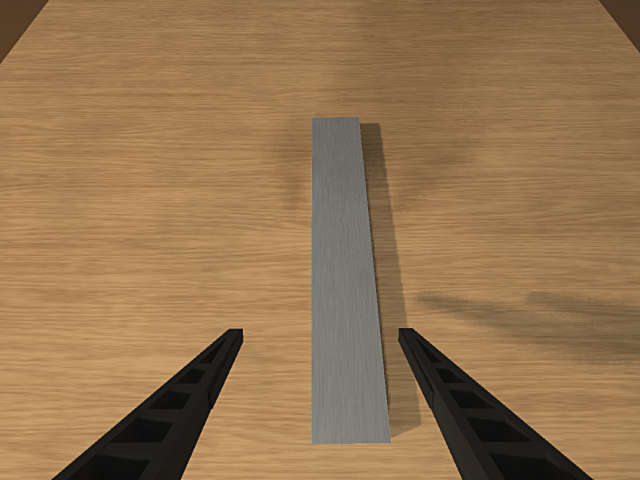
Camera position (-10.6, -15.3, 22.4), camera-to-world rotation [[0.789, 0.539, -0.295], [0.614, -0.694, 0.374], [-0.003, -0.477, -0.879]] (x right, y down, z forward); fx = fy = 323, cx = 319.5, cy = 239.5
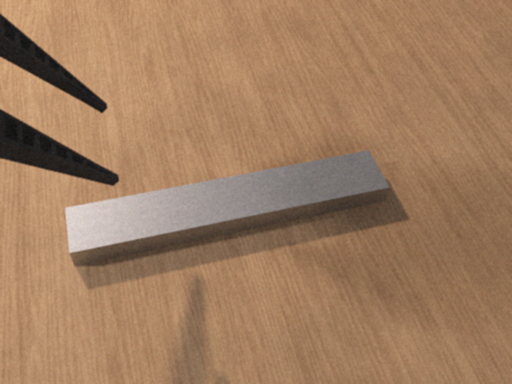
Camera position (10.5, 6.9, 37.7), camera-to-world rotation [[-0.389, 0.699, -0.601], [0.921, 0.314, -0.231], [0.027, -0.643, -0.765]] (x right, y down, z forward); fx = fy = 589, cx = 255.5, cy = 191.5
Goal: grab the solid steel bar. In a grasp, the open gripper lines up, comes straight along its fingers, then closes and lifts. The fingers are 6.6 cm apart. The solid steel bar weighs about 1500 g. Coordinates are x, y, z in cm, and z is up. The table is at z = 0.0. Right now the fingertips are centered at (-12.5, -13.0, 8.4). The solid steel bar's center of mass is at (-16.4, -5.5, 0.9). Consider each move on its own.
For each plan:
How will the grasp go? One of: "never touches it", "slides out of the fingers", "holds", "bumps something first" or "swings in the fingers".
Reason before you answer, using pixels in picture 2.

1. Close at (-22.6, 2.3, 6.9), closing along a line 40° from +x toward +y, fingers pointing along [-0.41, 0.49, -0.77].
Open fingertips: (342, 101) and (377, 160)
Their height above the table: 6.9 cm
Way in: clear.
Between the pads: nothing. They close 7.6 cm to the side of it.
Answer: never touches it

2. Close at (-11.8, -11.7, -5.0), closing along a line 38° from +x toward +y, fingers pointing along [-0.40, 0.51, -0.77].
Open fingertips: (138, 232) and (149, 295)
Their height above the table: -5.0 cm
Way in: a finger hits the table at (72, 206).
Answer: bumps something first
